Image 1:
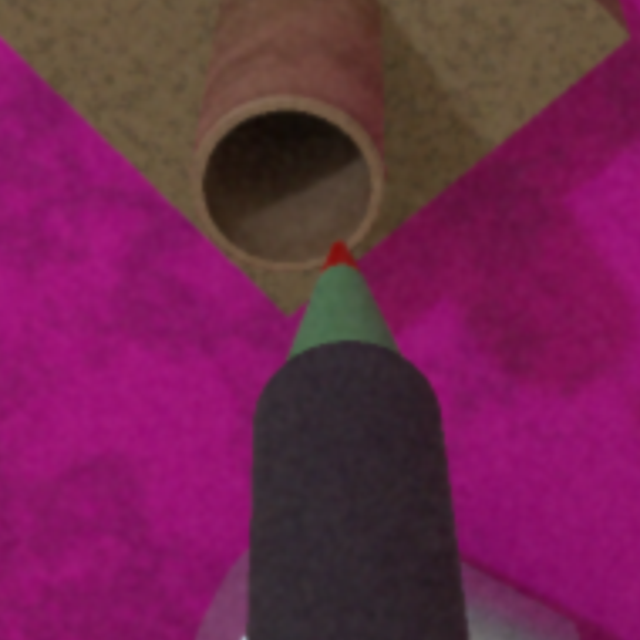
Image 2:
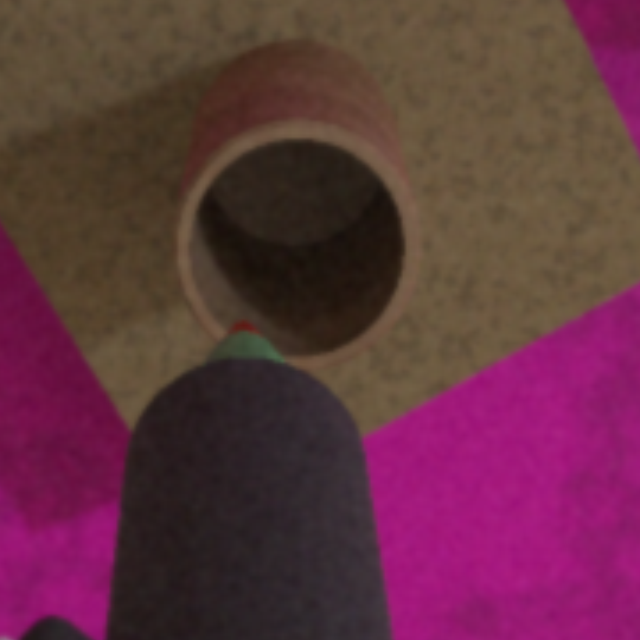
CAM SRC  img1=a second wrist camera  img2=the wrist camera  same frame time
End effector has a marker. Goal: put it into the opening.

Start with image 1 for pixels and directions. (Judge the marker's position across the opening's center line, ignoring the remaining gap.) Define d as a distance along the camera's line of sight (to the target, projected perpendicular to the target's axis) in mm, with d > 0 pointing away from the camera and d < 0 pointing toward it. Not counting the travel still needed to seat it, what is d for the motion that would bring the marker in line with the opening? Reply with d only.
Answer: -2.5
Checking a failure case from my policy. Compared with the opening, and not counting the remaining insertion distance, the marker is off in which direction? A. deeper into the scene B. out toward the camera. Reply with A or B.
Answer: A
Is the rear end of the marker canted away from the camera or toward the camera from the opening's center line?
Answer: Toward
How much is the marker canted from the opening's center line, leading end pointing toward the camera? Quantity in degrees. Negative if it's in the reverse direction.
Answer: -2
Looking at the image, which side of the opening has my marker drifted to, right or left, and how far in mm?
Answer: Right, 5.0 mm
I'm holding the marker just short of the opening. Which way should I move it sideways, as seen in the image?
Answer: Left.
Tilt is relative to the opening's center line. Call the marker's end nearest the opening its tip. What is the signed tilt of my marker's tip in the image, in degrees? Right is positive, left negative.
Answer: -2°
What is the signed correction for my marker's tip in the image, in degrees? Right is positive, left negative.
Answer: 2°
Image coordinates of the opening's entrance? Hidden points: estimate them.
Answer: (287, 187)
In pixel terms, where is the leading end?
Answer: (339, 248)
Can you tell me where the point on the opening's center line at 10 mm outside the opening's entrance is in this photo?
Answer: (282, 241)
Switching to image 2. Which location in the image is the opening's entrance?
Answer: (296, 250)
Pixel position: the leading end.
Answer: (243, 330)
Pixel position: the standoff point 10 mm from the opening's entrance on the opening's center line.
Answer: (297, 284)
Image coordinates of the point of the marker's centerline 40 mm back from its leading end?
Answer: (246, 551)
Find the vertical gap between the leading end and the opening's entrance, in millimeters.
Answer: 6.1 mm
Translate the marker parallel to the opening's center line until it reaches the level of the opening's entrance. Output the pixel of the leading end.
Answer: (244, 308)
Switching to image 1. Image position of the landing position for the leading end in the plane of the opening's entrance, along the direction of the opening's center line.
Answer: (340, 215)
